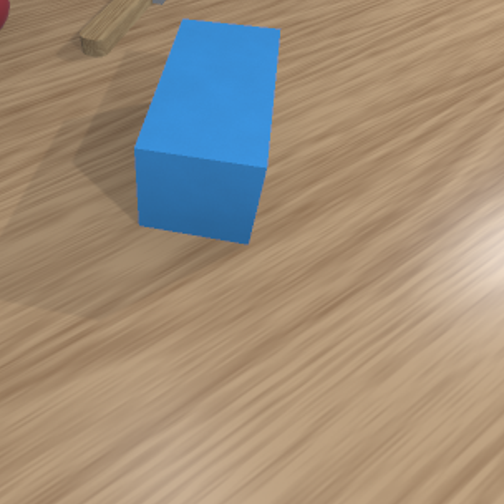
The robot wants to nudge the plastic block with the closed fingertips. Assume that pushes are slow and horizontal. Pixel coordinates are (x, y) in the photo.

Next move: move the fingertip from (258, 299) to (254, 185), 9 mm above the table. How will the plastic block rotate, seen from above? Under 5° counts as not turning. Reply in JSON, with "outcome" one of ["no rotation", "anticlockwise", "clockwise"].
{"outcome": "anticlockwise"}
